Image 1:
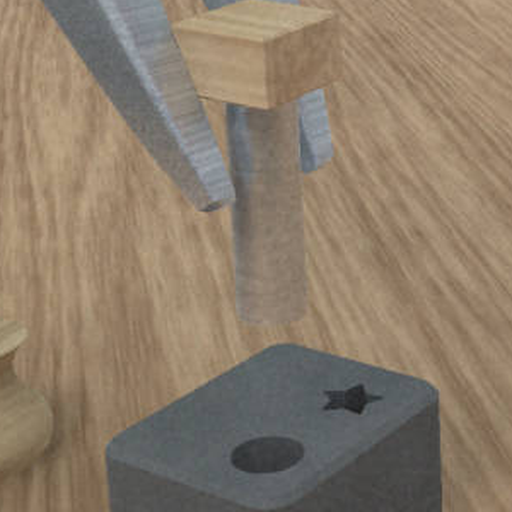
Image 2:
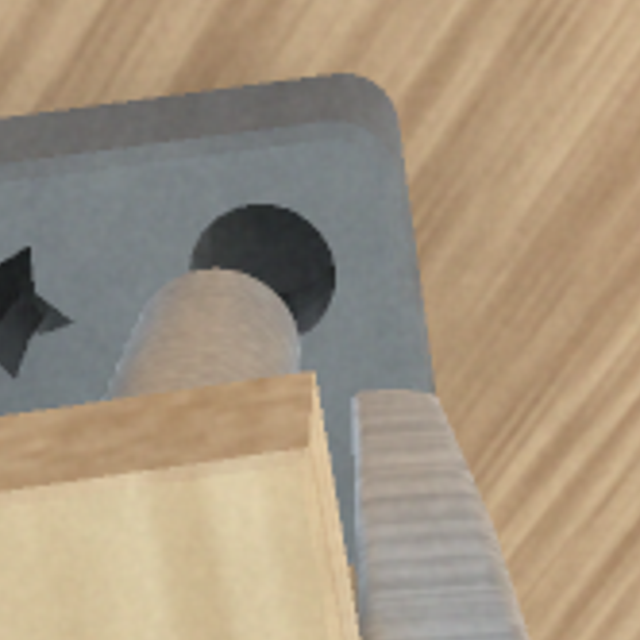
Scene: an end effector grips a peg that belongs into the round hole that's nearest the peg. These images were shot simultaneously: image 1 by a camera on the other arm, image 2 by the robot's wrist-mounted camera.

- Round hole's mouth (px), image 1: (267, 454)
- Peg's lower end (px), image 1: (272, 310)
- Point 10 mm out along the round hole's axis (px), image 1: (264, 401)
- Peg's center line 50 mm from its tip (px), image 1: (256, 24)
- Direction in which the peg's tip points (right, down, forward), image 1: [0.02, 0.97, 0.25]
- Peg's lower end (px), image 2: (217, 349)
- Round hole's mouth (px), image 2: (262, 275)
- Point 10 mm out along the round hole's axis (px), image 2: (253, 308)
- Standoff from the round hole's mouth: 26.6 mm
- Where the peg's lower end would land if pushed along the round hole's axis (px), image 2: (248, 254)
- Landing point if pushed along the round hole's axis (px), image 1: (280, 455)

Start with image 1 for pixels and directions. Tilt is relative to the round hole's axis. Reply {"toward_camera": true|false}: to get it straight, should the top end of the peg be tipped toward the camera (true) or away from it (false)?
{"toward_camera": false}

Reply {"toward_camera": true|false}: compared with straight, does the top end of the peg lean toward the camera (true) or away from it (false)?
{"toward_camera": true}

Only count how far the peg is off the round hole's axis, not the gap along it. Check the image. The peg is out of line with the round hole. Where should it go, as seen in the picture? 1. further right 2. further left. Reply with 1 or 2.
2

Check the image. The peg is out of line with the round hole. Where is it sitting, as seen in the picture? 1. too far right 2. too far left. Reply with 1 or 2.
1
